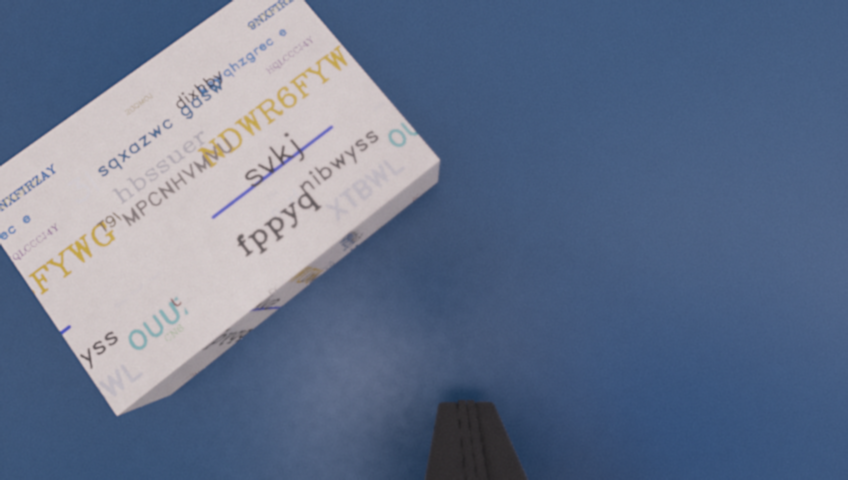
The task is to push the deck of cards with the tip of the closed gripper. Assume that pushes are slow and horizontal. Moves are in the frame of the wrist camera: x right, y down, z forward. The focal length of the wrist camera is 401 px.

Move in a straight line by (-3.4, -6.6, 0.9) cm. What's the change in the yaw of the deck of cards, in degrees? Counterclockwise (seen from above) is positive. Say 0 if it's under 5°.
21

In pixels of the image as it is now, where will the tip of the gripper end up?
(341, 166)

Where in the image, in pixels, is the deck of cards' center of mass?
(222, 186)

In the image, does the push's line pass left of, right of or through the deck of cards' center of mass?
Right of it
